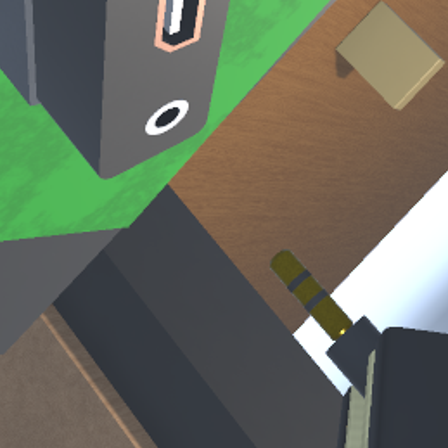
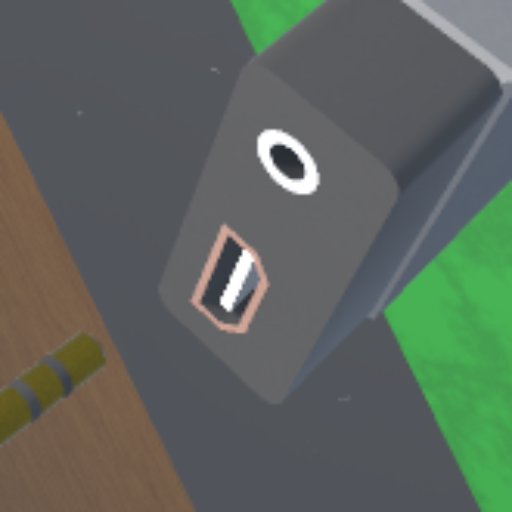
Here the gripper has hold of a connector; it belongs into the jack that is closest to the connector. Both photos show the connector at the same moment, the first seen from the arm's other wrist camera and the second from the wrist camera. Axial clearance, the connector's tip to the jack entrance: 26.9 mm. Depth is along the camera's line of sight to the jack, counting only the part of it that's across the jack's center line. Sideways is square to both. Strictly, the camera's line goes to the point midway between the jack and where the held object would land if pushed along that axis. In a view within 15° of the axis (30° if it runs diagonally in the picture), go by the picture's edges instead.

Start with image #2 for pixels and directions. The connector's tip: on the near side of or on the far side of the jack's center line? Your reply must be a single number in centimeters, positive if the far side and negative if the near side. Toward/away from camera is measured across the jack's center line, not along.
-0.01
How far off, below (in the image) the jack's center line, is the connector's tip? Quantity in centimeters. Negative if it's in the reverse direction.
0.09
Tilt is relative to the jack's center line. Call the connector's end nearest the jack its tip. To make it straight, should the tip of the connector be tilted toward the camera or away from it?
The tip should be tilted 4° toward the camera.
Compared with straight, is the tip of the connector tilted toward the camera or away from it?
The tip is tilted 4° away from the camera.
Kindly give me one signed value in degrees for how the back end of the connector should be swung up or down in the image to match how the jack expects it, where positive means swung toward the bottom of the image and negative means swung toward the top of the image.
+4°
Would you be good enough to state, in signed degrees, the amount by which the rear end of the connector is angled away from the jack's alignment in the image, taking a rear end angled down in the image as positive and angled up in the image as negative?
-4°
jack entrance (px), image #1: [167, 117]
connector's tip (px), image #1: [277, 255]
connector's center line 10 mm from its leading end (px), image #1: [325, 311]
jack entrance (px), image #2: [287, 162]
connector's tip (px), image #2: [94, 347]
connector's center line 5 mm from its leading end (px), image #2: [50, 380]
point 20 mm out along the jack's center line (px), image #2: [142, 289]
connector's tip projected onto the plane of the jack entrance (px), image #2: [295, 169]
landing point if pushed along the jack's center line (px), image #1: [161, 119]
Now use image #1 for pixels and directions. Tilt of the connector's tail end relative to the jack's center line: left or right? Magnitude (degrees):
1° right
